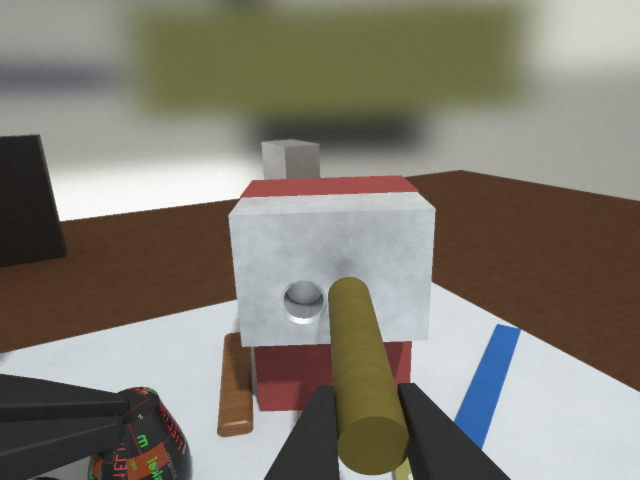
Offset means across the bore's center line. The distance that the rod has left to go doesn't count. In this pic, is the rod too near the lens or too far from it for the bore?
Too near

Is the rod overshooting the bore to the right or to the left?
right
